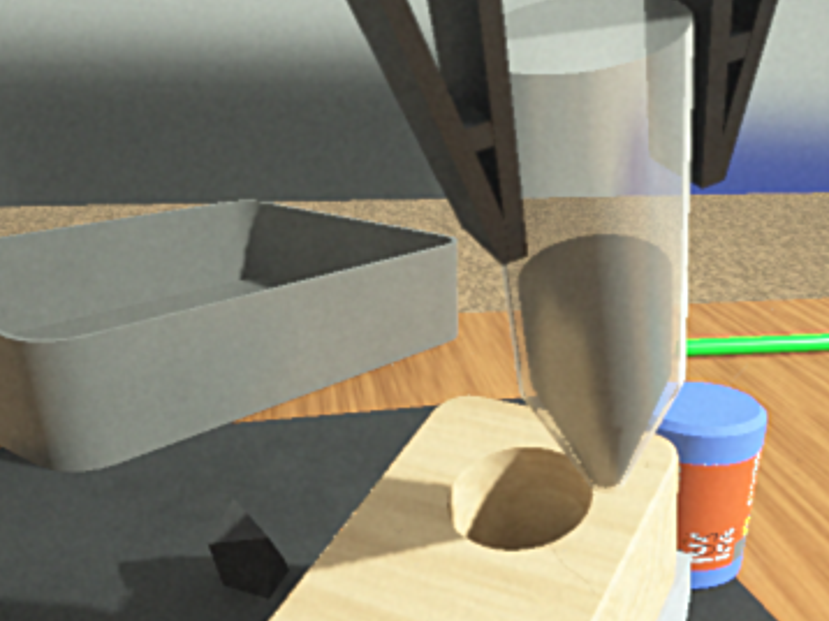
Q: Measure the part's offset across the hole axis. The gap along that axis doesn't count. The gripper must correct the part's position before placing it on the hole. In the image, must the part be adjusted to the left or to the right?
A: To the left
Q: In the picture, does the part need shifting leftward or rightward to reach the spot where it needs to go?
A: It needs shifting leftward.
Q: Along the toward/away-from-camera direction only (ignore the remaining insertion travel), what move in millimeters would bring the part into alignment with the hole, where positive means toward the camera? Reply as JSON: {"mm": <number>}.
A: {"mm": -6}
